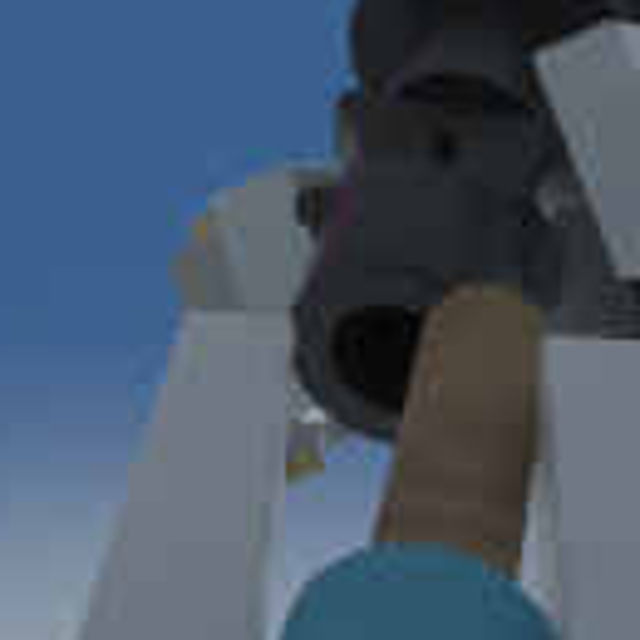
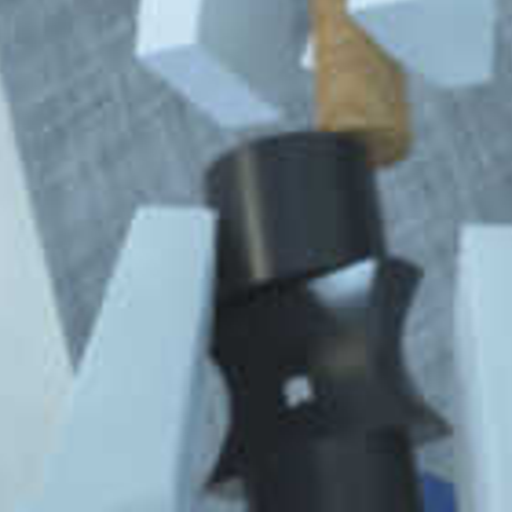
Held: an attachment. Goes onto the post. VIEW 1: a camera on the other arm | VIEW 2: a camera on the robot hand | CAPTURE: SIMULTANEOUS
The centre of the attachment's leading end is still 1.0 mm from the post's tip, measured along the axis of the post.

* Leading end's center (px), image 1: [392, 359]
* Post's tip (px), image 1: [487, 341]
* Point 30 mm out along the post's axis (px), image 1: [536, 95]
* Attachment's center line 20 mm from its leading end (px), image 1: [456, 156]
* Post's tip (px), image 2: [365, 149]
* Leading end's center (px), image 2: [286, 167]
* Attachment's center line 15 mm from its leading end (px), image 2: [314, 369]
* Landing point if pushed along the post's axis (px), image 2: [285, 155]
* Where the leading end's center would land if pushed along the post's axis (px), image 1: [390, 369]

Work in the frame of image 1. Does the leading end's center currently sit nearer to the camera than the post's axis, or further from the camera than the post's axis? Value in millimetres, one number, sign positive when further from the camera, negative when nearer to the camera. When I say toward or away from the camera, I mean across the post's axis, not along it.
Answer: 4

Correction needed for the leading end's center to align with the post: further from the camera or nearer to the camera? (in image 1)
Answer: Nearer

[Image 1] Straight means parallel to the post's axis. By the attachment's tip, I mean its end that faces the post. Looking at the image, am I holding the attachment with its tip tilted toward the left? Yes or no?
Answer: Yes

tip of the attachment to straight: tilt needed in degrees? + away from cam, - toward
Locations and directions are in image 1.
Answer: -7.3°

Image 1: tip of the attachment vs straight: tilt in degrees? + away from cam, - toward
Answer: +7.3°

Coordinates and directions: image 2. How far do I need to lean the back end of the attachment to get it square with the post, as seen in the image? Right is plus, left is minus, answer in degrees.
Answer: -5.7°

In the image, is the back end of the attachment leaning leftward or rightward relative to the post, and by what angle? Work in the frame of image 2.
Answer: Rightward, 5.7°
